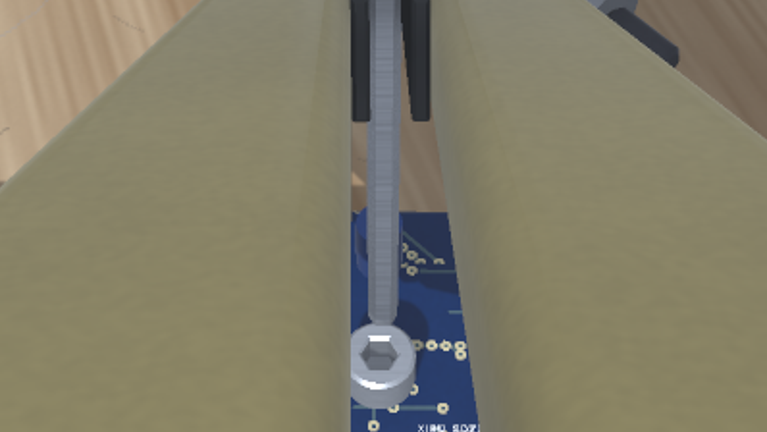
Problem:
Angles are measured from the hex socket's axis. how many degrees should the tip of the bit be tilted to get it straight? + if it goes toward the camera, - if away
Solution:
-5°

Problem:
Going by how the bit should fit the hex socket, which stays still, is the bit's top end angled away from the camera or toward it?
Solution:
The top end is angled 5 degrees away from the camera.

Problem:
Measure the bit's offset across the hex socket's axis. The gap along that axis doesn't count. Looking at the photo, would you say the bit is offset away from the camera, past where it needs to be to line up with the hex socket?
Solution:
Yes
